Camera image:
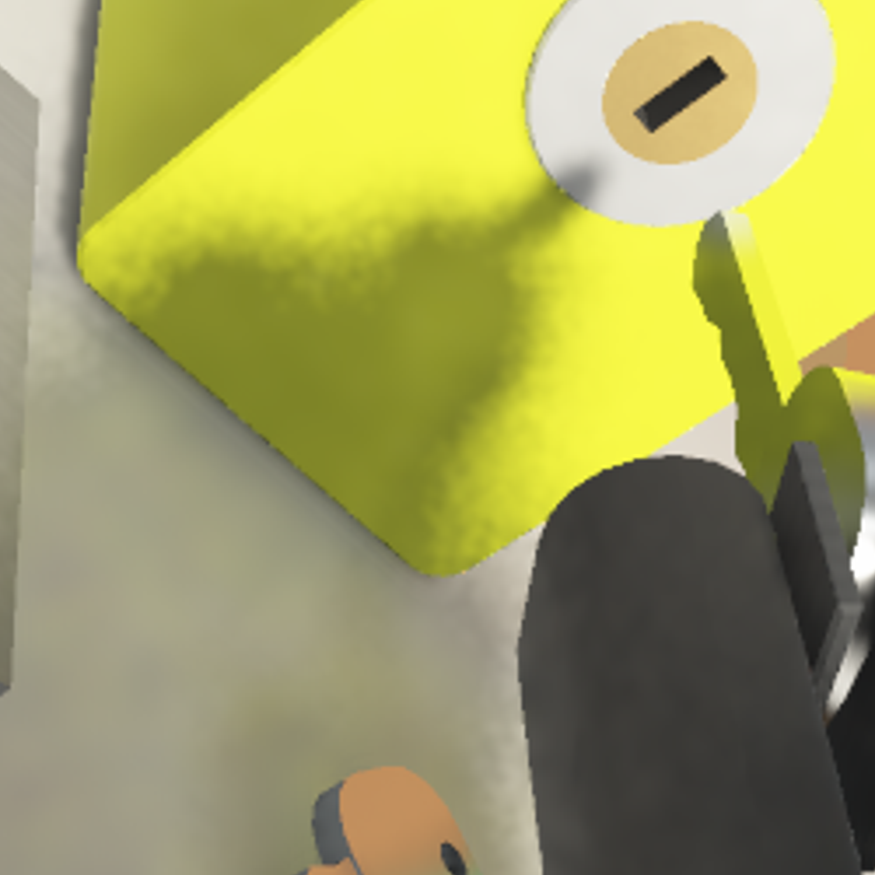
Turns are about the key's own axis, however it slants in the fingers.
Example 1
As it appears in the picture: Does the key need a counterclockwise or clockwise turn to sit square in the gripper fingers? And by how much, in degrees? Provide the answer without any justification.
Counterclockwise, 9 degrees
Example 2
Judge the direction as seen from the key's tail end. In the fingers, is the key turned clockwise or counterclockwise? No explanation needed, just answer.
Clockwise
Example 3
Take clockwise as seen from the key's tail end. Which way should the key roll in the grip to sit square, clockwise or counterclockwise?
Counterclockwise
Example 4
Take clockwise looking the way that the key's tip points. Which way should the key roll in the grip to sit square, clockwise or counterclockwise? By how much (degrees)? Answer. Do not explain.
Counterclockwise, 9 degrees
